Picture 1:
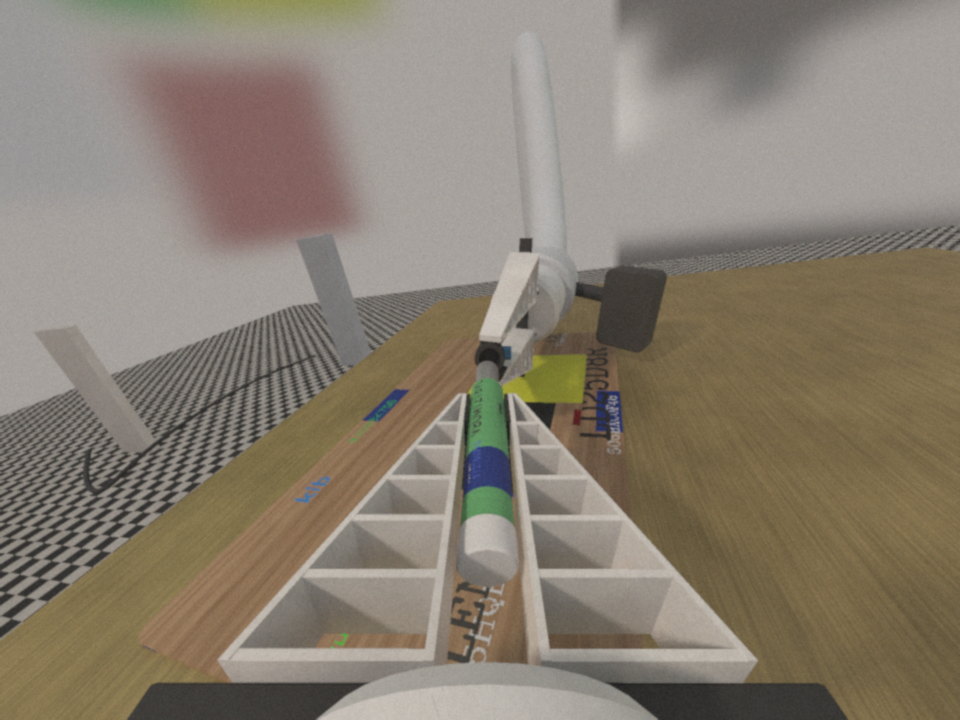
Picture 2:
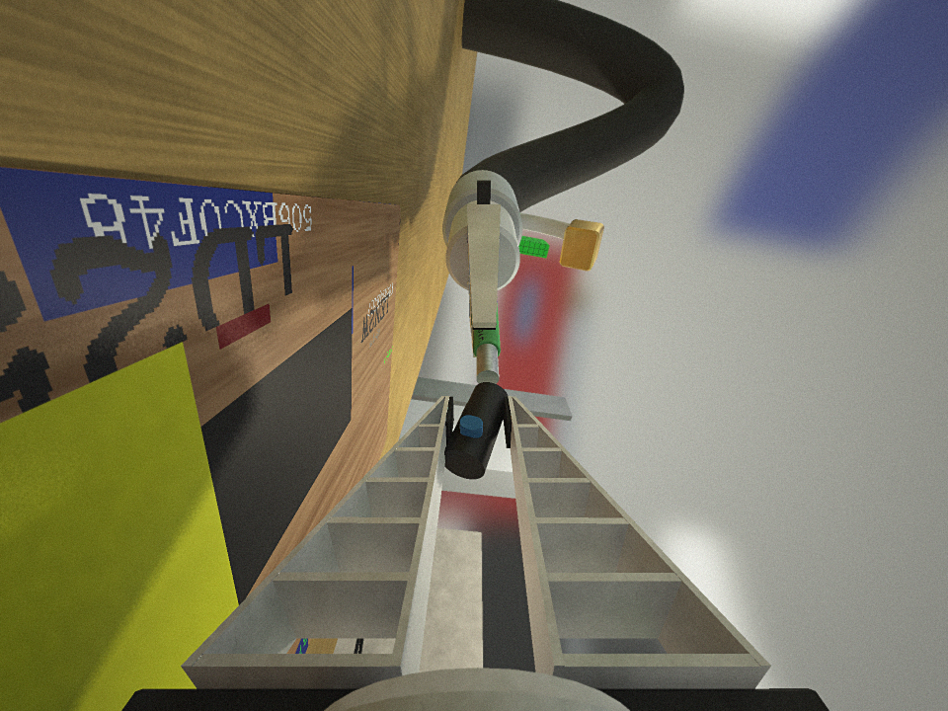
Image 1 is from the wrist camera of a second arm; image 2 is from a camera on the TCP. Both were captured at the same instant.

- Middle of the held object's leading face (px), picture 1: [489, 358]
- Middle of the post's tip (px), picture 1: [487, 370]
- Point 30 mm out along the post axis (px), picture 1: [487, 347]
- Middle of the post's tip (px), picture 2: [487, 378]
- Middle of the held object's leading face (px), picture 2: [491, 395]
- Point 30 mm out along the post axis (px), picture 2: [488, 431]
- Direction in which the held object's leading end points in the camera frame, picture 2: [0.30, -0.61, 0.74]
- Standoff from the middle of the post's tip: 11.8 mm
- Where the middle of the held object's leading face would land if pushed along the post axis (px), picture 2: [490, 376]
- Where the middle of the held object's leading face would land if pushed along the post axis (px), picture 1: [489, 368]
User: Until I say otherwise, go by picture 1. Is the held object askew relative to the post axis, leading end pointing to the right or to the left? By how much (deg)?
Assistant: Left, 1°
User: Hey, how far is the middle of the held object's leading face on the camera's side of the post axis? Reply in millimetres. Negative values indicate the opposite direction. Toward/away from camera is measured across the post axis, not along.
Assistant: 1.3
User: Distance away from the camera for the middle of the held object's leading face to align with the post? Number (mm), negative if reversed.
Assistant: 1.3
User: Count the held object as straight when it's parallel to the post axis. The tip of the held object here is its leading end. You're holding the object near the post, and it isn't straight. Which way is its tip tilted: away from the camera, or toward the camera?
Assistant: toward
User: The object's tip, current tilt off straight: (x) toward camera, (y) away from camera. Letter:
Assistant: x
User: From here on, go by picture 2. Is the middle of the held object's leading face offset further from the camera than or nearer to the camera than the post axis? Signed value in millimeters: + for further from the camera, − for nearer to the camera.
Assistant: -1.2
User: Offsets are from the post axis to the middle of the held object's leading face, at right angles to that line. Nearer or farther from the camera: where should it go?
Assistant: farther
